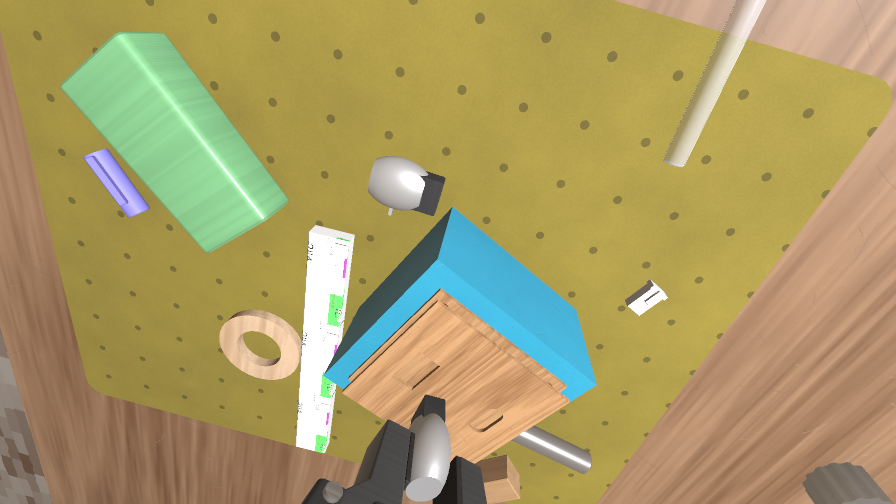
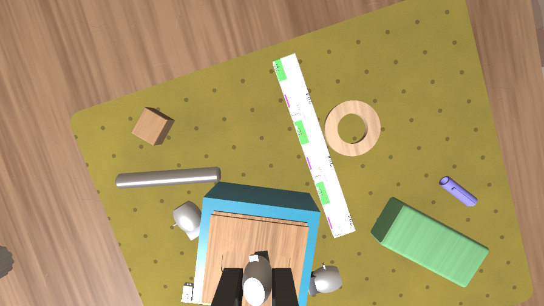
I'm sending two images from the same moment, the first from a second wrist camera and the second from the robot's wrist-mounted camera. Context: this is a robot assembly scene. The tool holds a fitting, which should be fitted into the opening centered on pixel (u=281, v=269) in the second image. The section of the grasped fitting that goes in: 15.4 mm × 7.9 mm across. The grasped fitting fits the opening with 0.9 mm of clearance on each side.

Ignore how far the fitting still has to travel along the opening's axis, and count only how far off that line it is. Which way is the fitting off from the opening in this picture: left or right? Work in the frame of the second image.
left
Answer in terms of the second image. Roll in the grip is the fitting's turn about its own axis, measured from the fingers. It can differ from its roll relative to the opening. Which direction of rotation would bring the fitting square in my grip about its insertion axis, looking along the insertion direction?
Clockwise
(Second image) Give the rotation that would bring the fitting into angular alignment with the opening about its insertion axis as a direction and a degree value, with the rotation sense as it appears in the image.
clockwise 17.9 deg
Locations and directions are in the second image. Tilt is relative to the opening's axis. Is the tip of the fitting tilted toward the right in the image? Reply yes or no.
yes
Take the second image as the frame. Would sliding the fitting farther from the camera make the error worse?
No
